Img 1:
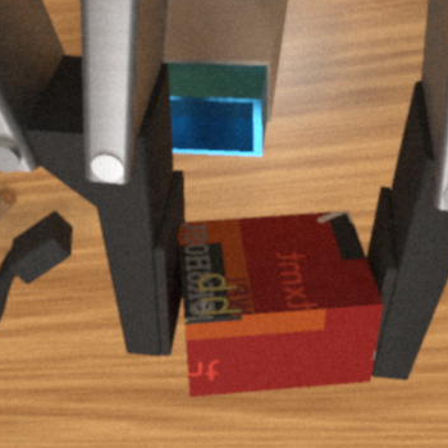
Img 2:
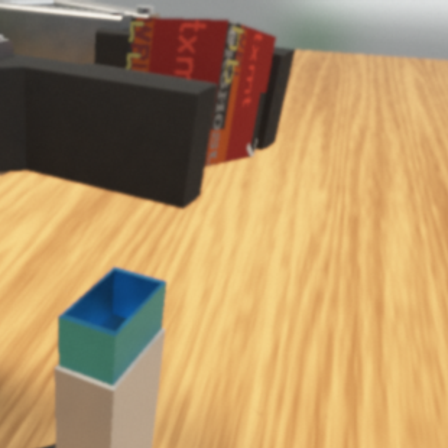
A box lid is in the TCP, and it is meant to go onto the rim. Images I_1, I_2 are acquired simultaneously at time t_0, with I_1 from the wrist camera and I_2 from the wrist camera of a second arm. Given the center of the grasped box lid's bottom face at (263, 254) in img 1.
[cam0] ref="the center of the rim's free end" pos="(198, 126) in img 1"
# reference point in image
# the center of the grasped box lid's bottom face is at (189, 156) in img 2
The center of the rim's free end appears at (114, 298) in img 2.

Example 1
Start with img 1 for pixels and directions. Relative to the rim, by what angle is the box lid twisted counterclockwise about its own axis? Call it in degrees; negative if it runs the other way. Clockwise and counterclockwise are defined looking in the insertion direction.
-1.5

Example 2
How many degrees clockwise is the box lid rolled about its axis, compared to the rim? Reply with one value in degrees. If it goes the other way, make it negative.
+1.5

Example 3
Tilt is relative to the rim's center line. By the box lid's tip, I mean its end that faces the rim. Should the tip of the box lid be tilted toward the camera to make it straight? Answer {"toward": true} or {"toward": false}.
{"toward": true}

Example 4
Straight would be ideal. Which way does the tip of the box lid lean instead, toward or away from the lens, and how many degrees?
Away from the lens, 5.2°

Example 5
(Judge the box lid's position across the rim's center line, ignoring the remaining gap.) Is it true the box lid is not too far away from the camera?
No

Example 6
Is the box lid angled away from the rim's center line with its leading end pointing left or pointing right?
left

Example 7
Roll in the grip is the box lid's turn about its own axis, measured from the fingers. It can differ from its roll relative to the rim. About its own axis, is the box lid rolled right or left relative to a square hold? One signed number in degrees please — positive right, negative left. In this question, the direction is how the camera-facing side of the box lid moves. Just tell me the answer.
-2.2

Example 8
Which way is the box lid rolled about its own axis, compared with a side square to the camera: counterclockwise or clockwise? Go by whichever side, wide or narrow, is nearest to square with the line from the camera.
clockwise

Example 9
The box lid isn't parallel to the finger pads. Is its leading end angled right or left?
left

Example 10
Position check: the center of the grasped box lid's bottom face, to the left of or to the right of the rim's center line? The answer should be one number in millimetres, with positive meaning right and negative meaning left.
+18.2
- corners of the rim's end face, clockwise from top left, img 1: (132, 95), (261, 99), (261, 156), (140, 151)
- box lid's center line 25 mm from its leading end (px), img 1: (282, 351)
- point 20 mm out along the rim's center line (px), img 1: (183, 182)
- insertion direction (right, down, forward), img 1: [0.12, -0.67, 0.73]
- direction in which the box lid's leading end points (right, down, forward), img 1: [-0.09, -0.63, 0.77]
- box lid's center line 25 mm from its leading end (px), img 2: (208, 29)
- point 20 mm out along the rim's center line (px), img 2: (118, 220)
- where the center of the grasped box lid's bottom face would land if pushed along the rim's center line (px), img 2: (175, 277)
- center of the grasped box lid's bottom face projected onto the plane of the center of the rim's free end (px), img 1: (275, 160)

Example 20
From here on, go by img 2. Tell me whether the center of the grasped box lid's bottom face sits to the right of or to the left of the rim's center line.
right

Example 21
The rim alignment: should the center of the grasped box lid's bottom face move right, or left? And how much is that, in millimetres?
left, 14.3 mm

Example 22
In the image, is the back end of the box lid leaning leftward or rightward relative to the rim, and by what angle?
Rightward, 2.3°
